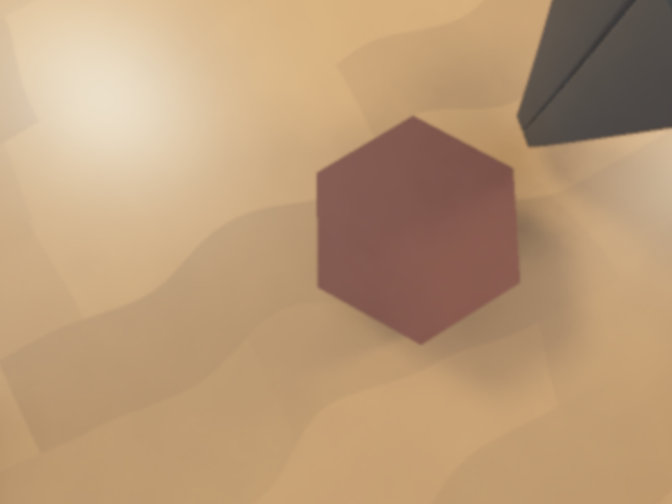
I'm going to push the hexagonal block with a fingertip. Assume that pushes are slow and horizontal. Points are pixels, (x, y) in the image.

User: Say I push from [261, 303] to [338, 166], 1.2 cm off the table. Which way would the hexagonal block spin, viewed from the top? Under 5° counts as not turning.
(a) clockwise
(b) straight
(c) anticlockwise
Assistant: a
